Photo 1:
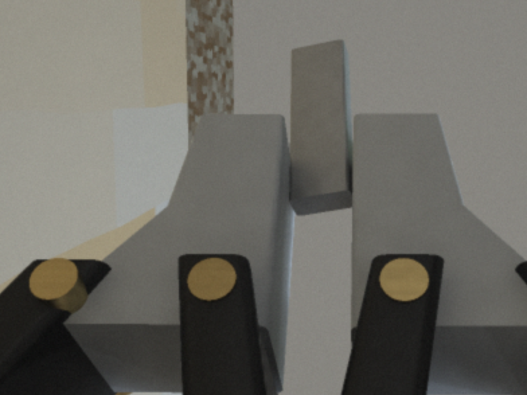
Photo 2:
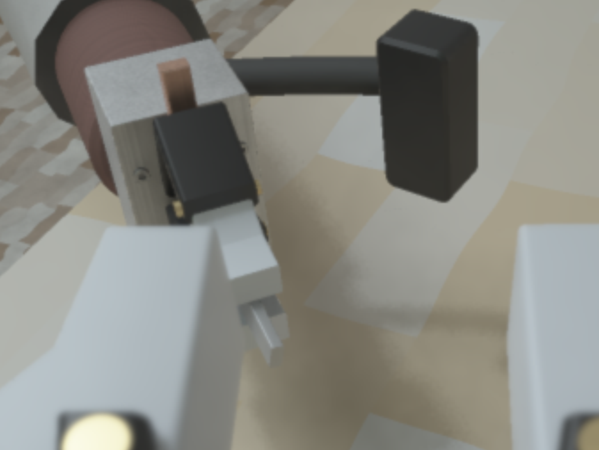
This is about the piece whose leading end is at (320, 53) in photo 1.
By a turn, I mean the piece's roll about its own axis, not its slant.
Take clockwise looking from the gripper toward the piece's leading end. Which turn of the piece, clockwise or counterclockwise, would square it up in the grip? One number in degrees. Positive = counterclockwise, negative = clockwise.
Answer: -12
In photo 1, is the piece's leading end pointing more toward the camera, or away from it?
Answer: away
